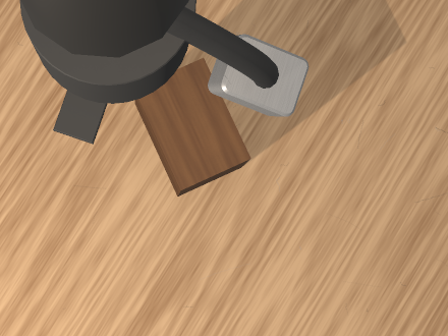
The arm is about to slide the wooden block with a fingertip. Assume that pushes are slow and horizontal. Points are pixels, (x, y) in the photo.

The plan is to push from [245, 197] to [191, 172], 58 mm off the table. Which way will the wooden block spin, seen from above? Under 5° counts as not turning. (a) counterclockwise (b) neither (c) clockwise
c
